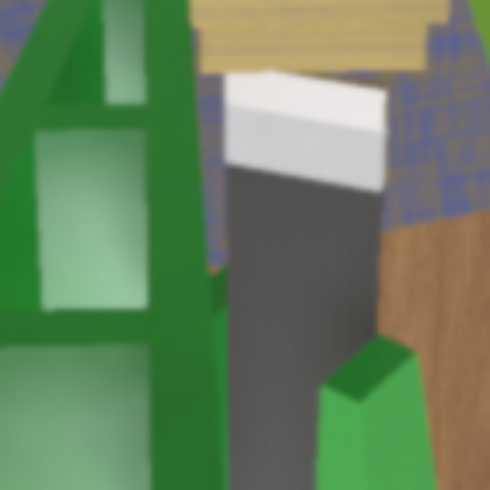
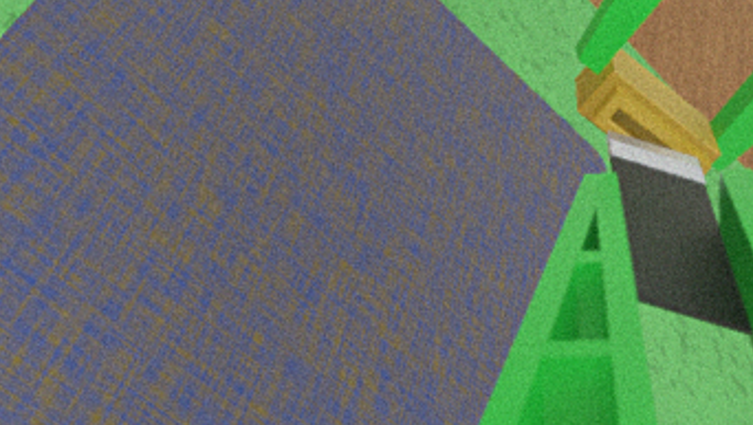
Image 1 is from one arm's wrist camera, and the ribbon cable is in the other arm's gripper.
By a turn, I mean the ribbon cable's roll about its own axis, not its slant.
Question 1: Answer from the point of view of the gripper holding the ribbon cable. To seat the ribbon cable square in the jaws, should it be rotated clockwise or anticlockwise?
anticlockwise

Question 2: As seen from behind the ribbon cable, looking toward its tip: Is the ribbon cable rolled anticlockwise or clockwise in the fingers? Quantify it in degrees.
20 deg clockwise
